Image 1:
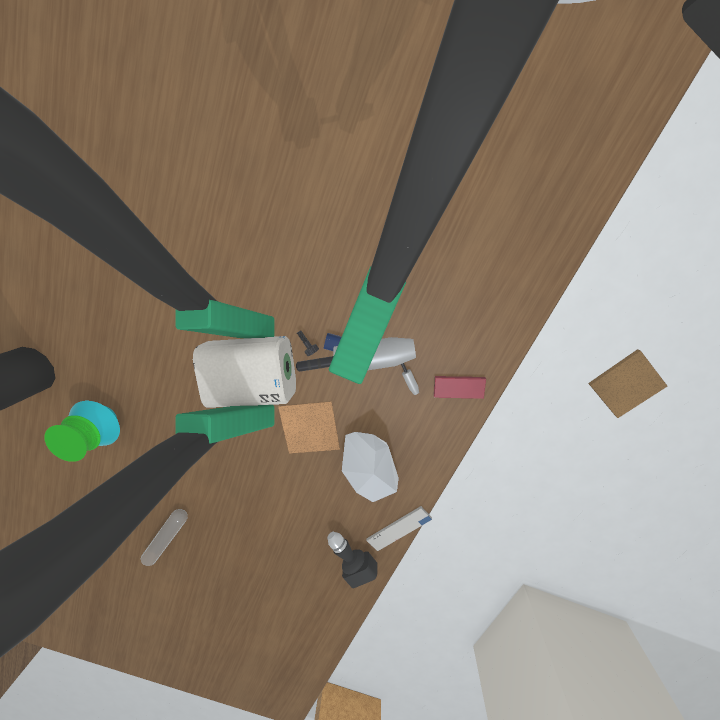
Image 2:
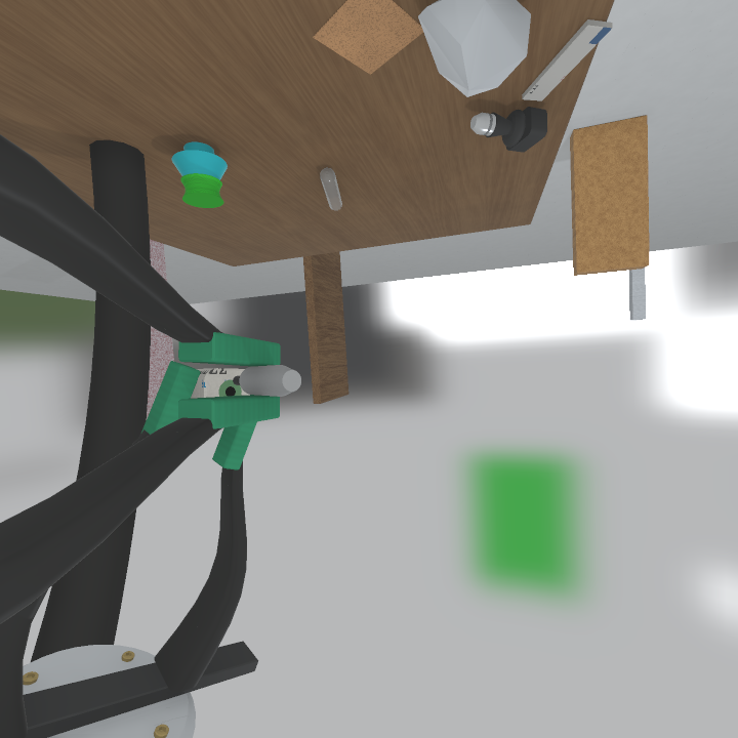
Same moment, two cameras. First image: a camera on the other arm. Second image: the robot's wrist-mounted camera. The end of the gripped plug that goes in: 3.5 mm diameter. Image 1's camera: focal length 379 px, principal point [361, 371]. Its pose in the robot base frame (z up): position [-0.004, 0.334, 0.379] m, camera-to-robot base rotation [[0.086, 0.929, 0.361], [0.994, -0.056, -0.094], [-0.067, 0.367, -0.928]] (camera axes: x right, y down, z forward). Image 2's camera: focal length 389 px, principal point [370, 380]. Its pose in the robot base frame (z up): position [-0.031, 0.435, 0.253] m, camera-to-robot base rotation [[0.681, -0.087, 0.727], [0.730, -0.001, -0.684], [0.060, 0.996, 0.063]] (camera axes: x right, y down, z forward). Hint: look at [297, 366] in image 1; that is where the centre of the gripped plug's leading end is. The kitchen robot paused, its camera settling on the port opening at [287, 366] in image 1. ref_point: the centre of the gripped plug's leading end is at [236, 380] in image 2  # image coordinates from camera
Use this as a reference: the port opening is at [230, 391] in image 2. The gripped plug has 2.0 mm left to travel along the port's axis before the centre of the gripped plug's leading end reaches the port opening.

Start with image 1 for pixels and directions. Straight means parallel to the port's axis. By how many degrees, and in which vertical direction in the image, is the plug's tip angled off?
6° down
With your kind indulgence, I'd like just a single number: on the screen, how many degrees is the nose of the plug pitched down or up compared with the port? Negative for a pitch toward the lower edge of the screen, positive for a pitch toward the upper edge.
-6°
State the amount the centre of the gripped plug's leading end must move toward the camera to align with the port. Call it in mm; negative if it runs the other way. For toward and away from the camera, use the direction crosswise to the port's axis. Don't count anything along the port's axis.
4.5
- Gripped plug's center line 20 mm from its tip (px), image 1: [354, 357]
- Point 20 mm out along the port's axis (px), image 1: [347, 363]
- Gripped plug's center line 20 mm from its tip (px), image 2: [260, 380]
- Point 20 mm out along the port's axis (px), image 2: [259, 393]
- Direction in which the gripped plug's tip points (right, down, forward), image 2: [-0.66, 0.00, 0.75]
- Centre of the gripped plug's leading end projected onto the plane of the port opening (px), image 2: [234, 380]
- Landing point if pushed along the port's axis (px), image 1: [291, 367]
